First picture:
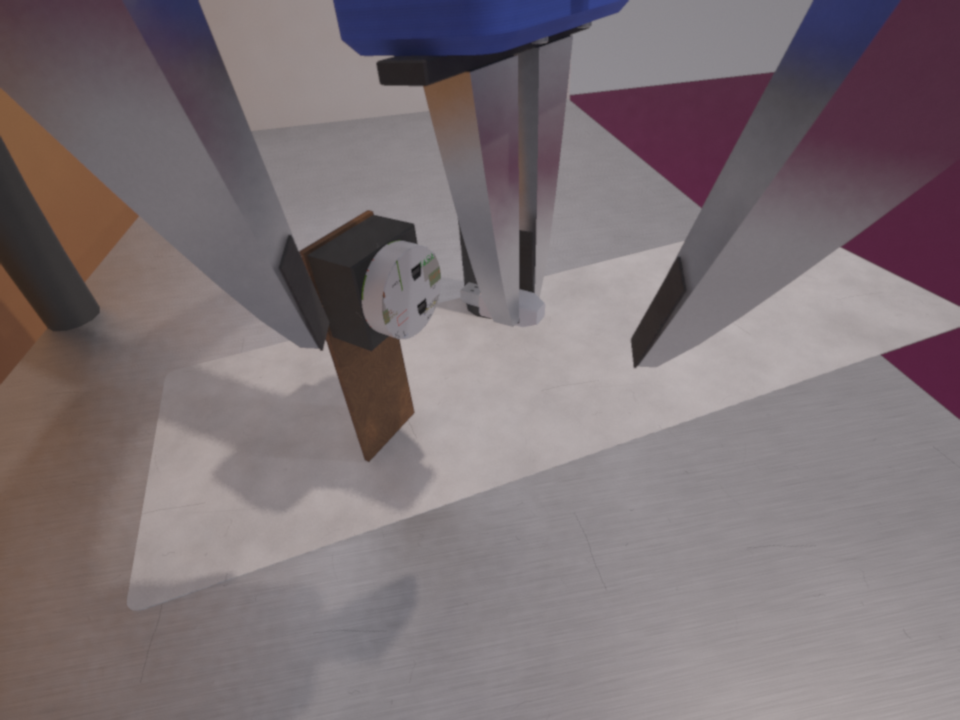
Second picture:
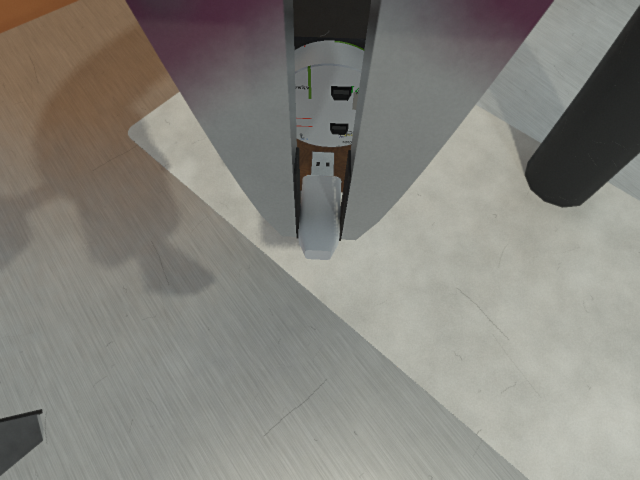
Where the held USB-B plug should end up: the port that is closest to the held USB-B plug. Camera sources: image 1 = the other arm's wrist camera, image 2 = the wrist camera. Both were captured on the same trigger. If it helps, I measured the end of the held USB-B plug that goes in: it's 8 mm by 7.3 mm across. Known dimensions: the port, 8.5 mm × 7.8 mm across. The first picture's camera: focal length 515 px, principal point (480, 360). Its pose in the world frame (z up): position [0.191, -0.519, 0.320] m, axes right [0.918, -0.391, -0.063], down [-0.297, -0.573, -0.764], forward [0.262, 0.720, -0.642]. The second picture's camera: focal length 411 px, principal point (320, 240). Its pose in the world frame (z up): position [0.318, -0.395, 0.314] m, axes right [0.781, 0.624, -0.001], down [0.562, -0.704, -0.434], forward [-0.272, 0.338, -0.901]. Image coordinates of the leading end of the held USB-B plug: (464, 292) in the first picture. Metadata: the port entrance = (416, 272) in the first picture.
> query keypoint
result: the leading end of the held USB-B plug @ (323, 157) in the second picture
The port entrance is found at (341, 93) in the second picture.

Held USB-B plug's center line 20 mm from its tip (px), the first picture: (501, 302)
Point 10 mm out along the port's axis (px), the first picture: (432, 276)
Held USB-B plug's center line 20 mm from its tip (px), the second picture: (320, 203)
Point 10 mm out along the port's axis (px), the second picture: (340, 112)
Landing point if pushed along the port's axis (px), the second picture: (326, 92)
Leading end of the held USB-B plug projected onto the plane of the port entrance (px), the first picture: (409, 277)
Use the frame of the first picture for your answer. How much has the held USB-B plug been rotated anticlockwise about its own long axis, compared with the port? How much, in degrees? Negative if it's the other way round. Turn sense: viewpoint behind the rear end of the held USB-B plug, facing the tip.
-1.6
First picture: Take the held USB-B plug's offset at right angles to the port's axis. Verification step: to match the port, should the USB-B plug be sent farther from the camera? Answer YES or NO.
YES
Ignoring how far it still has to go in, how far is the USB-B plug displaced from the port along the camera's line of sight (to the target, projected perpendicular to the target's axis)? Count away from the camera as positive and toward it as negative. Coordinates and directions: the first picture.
-4.9 mm
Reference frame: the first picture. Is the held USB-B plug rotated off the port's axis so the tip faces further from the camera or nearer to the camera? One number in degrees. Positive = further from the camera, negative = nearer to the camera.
0.0
